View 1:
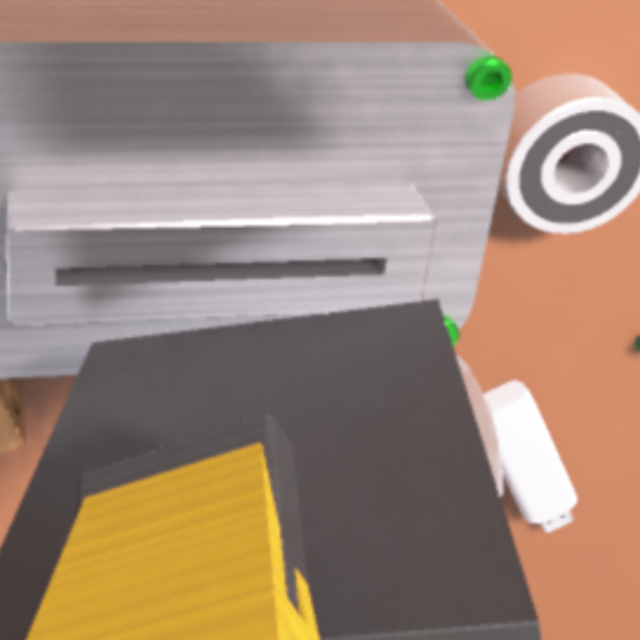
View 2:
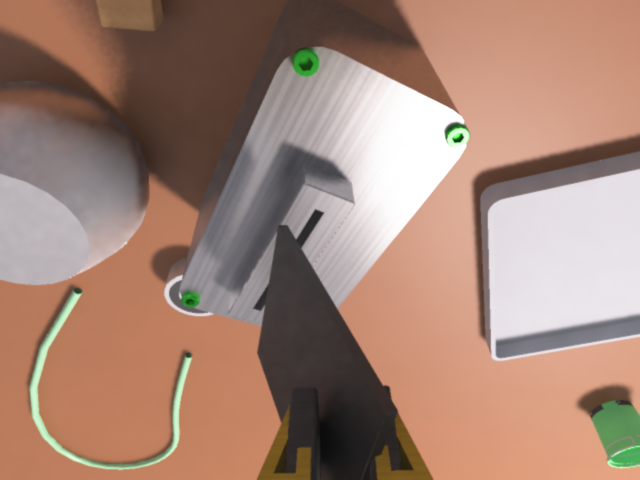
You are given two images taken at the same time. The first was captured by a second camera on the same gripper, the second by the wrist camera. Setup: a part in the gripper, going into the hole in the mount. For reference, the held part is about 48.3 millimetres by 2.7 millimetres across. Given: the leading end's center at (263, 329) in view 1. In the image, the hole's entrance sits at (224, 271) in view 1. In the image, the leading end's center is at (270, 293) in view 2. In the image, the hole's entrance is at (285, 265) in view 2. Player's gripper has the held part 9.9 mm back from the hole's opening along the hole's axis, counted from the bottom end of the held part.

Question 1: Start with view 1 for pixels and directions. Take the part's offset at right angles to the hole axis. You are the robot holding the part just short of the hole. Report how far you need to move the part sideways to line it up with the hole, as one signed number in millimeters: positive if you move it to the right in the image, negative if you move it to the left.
-3 mm

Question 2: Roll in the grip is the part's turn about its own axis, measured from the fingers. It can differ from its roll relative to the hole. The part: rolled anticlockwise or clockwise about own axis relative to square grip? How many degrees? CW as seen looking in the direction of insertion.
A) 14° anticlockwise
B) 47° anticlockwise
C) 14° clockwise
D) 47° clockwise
C

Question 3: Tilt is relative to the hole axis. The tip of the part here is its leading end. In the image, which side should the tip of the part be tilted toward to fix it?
Left

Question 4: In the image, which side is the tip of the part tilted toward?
Right

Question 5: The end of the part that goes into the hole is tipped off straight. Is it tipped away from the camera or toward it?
away

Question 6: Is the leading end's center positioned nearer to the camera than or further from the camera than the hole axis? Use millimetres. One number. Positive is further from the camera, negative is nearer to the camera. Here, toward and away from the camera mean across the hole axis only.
+4

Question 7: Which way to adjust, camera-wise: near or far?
Near.

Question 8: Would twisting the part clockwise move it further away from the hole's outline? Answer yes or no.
No

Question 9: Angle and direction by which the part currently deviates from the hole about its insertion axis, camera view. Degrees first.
14° counterclockwise
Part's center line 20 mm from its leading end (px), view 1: (256, 397)
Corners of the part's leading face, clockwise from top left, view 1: (92, 341), (438, 298), (441, 316), (95, 358)
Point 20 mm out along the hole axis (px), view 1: (252, 361)
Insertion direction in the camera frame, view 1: [-0.15, -0.42, 0.90]
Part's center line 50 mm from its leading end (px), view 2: (332, 433)
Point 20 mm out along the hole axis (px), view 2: (283, 315)
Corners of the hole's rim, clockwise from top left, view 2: (315, 209), (324, 212), (260, 311), (252, 308)
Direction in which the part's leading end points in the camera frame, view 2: [-0.36, -0.51, 0.78]
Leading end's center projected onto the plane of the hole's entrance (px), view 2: (272, 269)
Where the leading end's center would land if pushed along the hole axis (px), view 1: (248, 287)

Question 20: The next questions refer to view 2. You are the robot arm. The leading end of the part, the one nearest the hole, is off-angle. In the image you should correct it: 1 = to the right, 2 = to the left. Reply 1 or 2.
1

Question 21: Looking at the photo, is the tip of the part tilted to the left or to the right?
To the left.

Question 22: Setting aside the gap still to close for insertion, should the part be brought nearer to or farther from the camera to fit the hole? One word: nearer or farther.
nearer
